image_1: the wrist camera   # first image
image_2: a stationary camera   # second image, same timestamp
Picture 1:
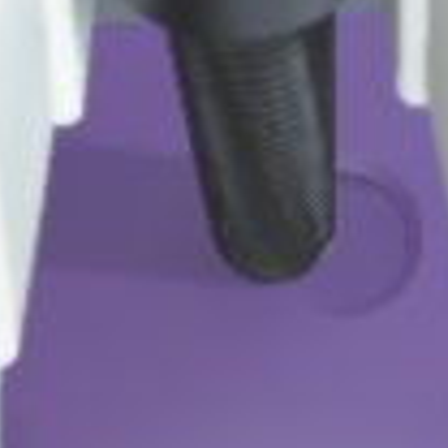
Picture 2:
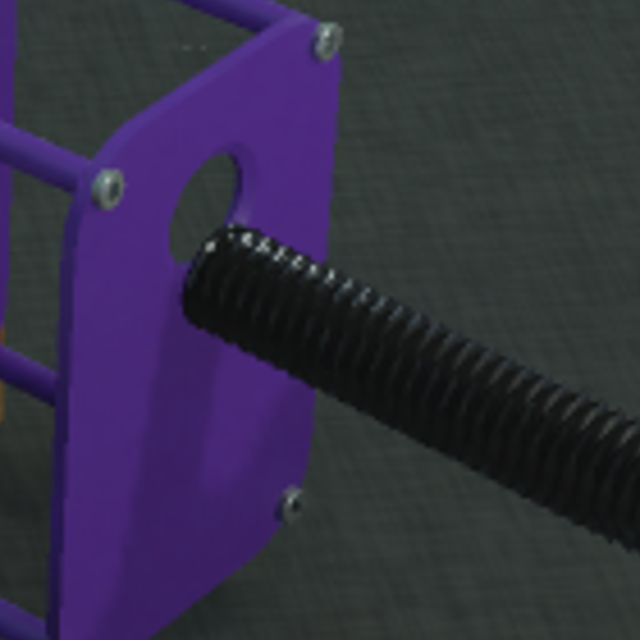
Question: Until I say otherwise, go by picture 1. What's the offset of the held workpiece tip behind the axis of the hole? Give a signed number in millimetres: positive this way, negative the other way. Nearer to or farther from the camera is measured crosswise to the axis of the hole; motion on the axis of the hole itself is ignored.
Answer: 0.1

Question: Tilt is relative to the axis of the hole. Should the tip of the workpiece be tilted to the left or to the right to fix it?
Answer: The tip should be tilted to the left.

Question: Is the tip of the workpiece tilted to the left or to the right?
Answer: The tip is tilted to the right.
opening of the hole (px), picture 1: (340, 233)
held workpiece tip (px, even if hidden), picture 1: (273, 223)
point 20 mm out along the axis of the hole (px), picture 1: (348, 179)
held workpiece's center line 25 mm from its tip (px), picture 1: (265, 149)
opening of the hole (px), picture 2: (212, 213)
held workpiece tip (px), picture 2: (213, 272)
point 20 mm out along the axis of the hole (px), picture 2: (338, 269)
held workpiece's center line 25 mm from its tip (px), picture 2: (369, 351)
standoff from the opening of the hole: 1.6 mm
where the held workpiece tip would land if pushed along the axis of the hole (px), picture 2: (203, 267)
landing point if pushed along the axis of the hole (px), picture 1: (273, 227)

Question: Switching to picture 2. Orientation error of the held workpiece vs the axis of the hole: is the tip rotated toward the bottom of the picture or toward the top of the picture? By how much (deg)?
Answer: 2° up

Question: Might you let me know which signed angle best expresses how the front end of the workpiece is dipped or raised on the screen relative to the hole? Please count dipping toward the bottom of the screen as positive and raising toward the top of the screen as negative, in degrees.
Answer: -2°

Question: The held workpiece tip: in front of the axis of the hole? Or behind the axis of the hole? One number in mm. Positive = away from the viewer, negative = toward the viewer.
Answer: 4.3

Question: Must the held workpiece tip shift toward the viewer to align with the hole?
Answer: yes
